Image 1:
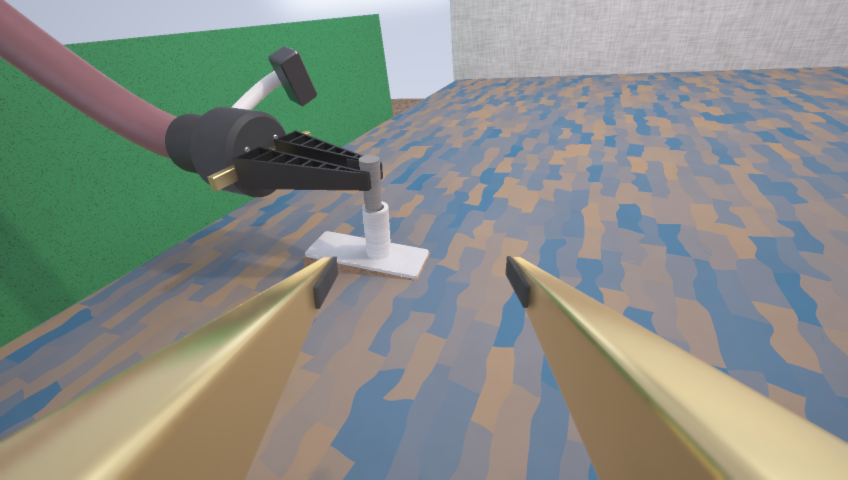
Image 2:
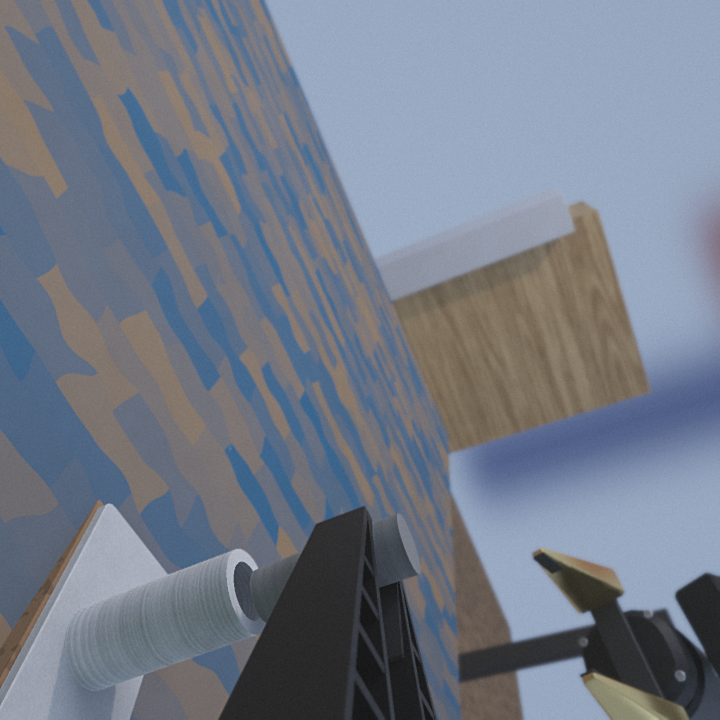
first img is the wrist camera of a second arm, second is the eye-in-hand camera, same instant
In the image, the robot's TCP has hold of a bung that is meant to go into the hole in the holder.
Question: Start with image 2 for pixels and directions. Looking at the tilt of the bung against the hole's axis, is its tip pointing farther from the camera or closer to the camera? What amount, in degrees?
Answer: 0°
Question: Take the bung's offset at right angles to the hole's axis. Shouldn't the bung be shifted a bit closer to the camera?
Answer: Yes
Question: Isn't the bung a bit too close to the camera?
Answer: No
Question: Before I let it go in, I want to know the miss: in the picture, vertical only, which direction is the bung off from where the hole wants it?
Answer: Down
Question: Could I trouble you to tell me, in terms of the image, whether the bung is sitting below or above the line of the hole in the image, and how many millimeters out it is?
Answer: Below, 2.5 mm
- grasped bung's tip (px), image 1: [373, 206]
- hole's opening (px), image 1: [375, 207]
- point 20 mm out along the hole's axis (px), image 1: [373, 185]
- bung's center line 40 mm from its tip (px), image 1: [369, 161]
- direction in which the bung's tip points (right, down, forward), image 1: [-0.01, 0.82, 0.57]
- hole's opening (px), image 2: [248, 590]
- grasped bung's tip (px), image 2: [262, 595]
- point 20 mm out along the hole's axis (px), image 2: [317, 565]
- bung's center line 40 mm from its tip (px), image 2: [402, 545]
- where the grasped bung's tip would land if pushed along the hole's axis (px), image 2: [254, 598]
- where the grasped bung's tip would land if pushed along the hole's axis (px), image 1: [373, 209]
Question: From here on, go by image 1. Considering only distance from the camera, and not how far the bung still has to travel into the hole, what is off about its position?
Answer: It is too close to the camera
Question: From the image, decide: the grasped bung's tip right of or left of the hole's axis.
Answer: left
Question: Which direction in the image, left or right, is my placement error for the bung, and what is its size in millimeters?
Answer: Left, 1.4 mm
